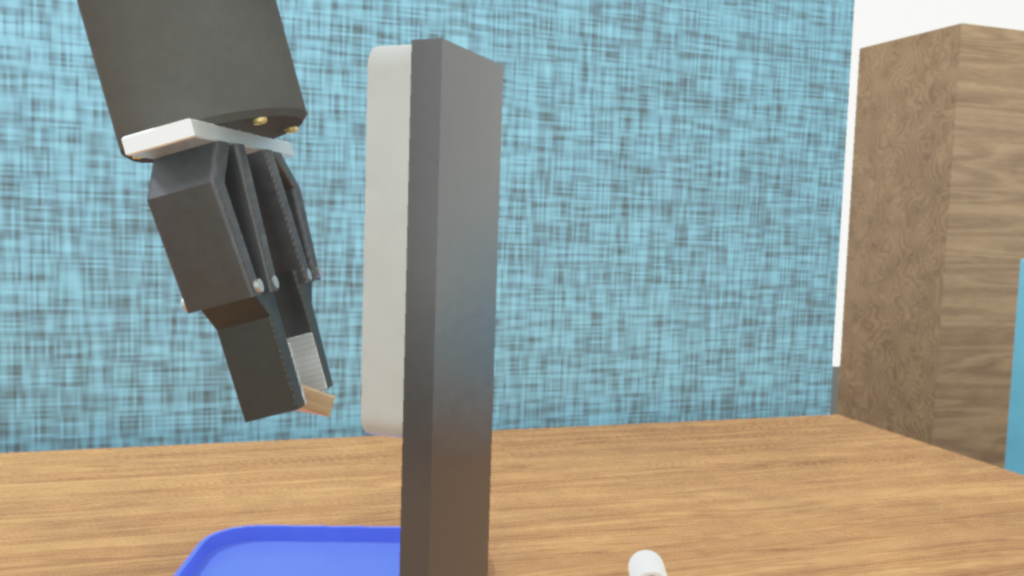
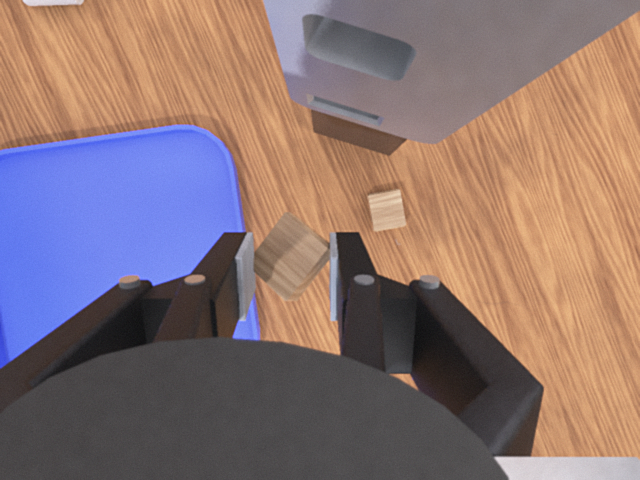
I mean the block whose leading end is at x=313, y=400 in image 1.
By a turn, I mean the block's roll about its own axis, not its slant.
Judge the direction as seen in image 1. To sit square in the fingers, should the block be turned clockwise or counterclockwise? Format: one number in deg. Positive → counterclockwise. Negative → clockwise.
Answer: 26
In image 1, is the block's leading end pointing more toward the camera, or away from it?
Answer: toward
